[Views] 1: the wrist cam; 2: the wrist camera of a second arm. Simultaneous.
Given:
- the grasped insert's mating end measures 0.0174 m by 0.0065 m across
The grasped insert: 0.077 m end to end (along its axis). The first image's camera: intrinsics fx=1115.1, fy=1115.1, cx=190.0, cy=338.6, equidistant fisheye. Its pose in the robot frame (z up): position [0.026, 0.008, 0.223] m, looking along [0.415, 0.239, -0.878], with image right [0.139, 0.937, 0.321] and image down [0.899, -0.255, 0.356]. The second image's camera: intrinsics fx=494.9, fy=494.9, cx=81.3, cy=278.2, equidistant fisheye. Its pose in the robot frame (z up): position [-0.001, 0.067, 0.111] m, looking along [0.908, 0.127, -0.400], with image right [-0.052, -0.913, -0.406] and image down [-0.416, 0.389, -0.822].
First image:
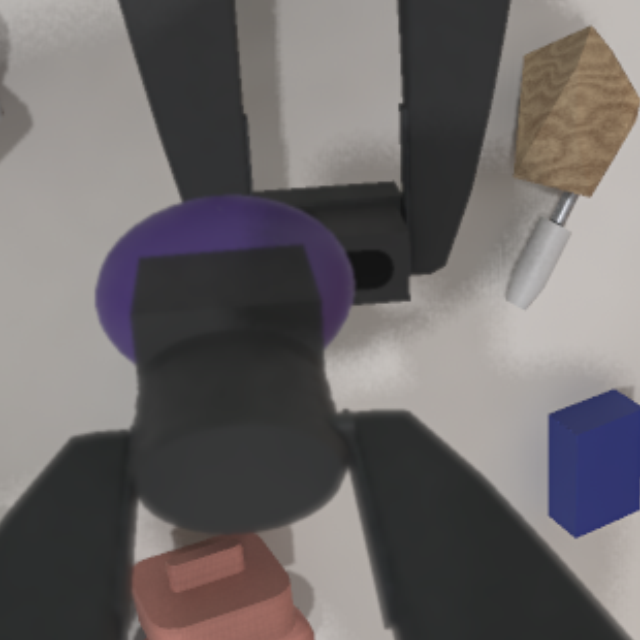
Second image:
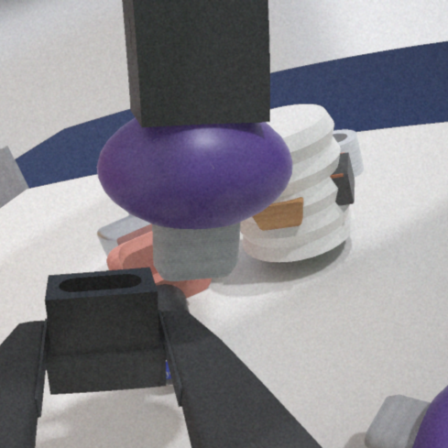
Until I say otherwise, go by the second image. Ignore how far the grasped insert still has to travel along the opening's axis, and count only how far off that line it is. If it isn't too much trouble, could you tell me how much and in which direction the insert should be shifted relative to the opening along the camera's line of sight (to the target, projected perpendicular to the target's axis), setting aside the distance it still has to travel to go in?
5 mm away from the camera
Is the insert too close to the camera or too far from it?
Too close
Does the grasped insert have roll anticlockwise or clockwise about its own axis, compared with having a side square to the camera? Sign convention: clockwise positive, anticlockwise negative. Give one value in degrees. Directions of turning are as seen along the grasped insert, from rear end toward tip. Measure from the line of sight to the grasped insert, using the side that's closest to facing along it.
-13
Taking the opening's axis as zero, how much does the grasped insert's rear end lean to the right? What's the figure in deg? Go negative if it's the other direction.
0
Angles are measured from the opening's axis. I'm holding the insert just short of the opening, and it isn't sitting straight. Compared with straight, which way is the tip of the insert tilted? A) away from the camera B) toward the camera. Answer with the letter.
A
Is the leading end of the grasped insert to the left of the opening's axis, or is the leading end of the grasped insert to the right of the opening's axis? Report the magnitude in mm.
20 mm right
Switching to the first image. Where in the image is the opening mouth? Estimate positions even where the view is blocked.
(340, 271)
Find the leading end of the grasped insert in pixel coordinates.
(220, 247)
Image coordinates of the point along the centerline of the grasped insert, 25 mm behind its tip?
(225, 299)
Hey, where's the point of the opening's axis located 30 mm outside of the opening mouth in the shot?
(366, 349)
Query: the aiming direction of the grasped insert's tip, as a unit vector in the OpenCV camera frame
[0.00, -0.36, 0.93]
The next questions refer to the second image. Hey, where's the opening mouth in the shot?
(100, 282)
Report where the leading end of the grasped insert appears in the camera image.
(196, 272)
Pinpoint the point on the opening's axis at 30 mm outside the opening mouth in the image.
(88, 144)
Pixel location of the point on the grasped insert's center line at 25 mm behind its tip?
(196, 151)
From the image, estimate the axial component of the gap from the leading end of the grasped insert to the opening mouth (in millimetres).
4
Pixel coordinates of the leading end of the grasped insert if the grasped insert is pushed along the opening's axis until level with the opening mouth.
(195, 291)
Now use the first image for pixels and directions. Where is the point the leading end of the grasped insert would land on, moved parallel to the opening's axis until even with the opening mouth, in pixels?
(220, 238)
